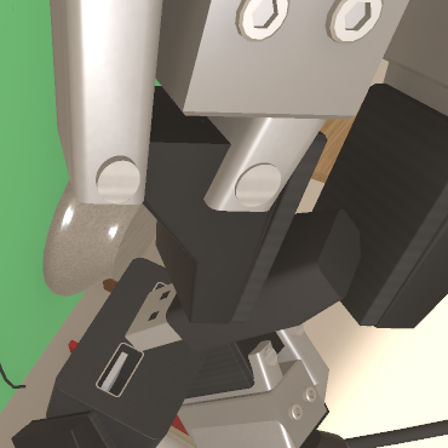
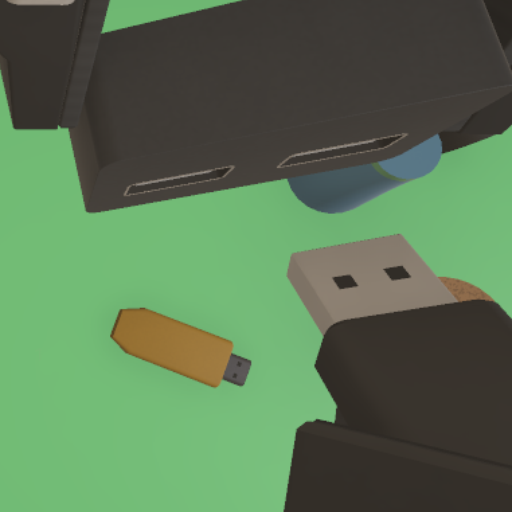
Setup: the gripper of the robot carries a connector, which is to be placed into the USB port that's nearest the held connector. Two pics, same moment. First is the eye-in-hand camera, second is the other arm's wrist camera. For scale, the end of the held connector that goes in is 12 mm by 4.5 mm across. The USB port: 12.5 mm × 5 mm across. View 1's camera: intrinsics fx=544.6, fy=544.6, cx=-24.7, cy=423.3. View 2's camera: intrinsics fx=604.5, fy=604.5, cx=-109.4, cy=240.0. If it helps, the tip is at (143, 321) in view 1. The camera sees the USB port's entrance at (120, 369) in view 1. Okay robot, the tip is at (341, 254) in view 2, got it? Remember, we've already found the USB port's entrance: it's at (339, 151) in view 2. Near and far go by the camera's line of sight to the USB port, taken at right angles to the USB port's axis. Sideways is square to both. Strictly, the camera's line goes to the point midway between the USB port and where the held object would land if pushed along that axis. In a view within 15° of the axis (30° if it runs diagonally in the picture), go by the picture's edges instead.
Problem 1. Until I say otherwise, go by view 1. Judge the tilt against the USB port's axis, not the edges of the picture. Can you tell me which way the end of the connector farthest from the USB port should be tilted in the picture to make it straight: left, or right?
Left
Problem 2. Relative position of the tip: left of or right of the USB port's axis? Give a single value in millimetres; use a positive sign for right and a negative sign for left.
+0.2
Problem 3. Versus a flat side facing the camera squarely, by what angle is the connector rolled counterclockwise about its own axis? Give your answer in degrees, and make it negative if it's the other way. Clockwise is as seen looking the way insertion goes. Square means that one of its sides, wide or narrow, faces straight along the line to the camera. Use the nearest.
+33.3
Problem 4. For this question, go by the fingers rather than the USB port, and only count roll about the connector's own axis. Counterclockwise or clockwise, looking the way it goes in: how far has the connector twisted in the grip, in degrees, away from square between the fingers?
clockwise, 33.3 degrees
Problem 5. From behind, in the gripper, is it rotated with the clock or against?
with
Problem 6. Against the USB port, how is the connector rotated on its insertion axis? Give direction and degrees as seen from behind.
Anticlockwise 1.9°
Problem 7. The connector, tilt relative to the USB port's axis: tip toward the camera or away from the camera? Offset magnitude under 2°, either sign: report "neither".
away
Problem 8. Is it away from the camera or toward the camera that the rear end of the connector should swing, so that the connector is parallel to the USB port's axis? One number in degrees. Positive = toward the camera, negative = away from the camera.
-3.1
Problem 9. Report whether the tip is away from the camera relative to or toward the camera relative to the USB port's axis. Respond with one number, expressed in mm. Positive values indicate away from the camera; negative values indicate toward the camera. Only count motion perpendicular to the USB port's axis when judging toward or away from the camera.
+3.2
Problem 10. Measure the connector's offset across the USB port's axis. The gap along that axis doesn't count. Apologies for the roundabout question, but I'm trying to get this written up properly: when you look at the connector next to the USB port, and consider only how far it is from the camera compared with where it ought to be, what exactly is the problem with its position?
It's too far from the camera
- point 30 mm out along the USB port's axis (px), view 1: (166, 272)
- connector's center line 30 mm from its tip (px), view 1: (298, 268)
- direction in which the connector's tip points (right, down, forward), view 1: [-0.47, 0.09, 0.88]
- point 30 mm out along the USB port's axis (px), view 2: (416, 392)
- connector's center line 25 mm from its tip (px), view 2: (478, 446)
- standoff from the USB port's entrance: 12.9 mm
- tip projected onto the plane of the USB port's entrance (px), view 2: (311, 156)
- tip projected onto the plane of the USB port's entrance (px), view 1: (126, 358)
